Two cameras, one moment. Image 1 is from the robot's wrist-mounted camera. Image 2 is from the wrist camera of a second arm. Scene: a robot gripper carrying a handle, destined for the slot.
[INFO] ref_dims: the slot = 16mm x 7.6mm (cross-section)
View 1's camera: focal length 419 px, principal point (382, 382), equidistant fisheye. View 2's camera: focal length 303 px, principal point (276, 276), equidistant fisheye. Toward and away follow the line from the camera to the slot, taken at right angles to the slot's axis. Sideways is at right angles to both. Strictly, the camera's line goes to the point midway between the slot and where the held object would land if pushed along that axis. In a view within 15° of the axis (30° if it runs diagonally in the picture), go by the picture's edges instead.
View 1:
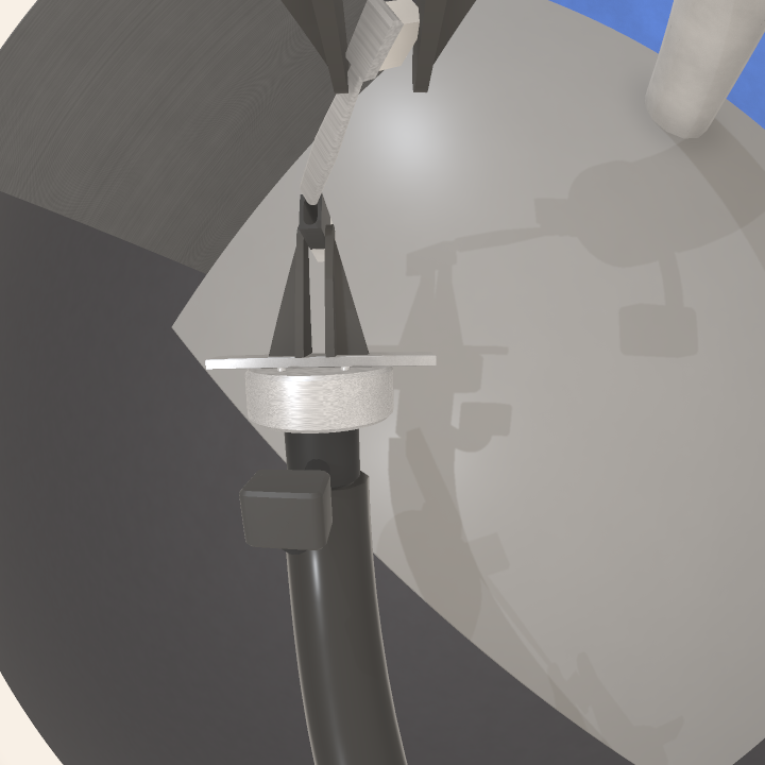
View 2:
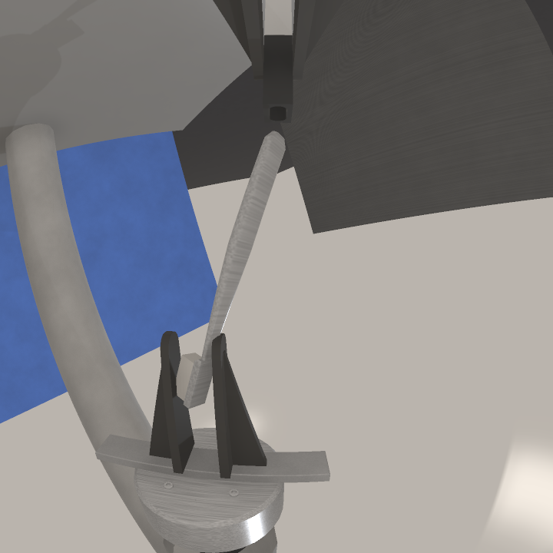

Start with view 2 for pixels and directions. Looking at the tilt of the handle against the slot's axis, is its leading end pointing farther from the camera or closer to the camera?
farther
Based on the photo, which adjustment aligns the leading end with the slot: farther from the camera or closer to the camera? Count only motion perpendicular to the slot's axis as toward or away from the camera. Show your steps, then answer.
View 2: leading end at (278, 135), slot at (277, 114)
View 1: leading end at (307, 196), slot at (310, 210)
Let g be the gap along the axis, d the offset away from view 2's camera, and s the offset to the right in view 2
s ≈ 0.2 mm
In view 2 it looks 9.4 mm out along the axis: 0.92 g + 0.4 d = 9.4
In view 1 it looks 7.3 mm out along the axis: 0.42 g + 0.83 d + 0.36 s = 7.3
Solving: g = 8.2 mm, d = 4.5 mm
Answer: closer
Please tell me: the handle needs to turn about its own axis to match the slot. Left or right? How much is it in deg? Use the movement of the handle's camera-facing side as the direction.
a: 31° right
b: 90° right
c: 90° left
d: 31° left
a
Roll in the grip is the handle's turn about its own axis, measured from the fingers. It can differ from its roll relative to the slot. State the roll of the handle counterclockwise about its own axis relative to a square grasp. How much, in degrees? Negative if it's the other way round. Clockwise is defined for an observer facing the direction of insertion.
30
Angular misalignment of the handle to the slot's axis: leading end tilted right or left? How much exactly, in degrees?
right, 18°
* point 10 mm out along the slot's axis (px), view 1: (307, 203)
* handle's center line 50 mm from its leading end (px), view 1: (325, 150)
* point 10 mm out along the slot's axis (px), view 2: (277, 135)
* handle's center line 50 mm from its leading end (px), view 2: (240, 244)
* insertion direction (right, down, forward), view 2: [0.01, -0.99, -0.12]
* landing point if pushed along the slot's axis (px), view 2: (278, 117)
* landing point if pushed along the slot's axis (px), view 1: (310, 203)
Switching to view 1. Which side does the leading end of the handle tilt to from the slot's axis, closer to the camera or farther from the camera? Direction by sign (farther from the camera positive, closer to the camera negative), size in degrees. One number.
9
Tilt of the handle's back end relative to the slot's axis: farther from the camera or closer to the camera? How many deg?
closer, 9°
